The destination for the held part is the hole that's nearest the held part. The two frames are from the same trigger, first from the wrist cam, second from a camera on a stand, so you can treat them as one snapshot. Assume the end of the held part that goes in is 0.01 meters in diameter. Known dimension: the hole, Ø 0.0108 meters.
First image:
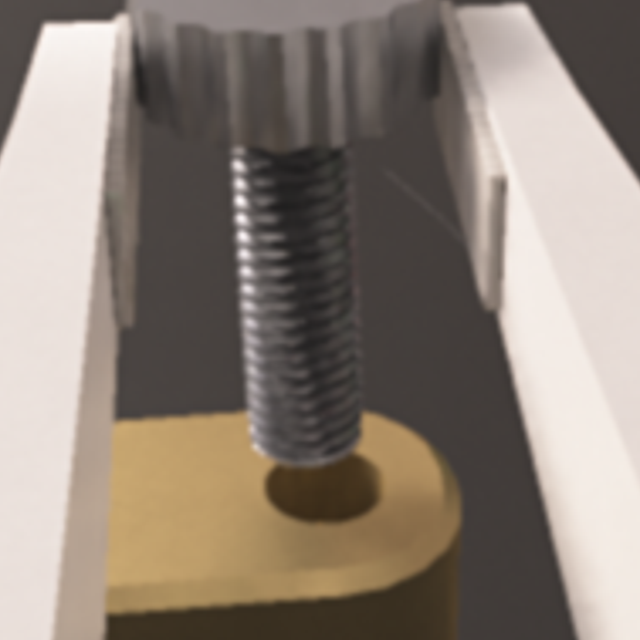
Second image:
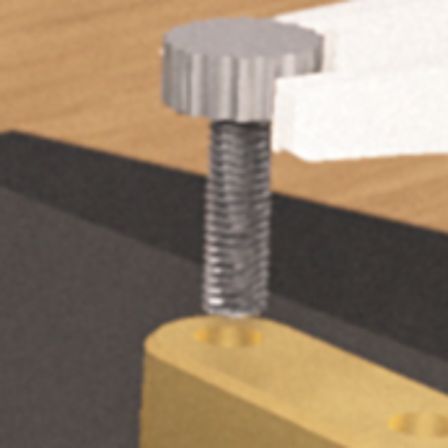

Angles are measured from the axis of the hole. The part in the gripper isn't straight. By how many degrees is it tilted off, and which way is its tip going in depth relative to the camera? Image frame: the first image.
3°, tip toward the camera
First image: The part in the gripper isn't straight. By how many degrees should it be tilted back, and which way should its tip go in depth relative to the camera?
3°, tip away from the camera
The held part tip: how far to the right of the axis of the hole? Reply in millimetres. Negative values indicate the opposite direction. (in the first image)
-1.5
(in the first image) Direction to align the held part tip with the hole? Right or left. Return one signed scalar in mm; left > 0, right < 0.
-1.5
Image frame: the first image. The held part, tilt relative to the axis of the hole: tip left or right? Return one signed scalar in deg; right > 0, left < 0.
1
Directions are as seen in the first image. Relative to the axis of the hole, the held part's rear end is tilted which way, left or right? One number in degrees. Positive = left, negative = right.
1
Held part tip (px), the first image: (306, 437)
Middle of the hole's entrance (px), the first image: (324, 485)
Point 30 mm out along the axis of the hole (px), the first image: (319, 189)
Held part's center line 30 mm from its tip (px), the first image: (290, 124)
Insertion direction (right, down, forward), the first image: [0.03, 0.88, 0.48]
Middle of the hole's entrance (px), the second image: (228, 336)
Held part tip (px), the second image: (234, 307)
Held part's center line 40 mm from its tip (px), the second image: (243, 54)
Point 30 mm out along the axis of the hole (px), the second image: (240, 148)
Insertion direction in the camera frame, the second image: [0.00, 0.93, 0.38]
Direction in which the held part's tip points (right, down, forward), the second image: [0.03, 0.91, 0.41]
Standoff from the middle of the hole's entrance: 5.1 mm
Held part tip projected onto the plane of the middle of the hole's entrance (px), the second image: (232, 339)
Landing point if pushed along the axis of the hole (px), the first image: (307, 484)
